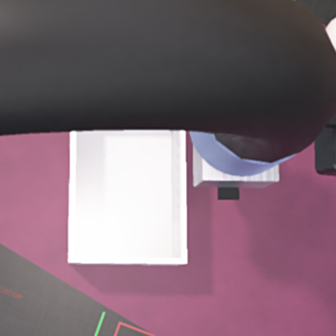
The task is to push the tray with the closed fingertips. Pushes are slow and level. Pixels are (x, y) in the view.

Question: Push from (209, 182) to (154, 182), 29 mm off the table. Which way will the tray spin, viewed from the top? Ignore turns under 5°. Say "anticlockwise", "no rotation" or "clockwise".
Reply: no rotation
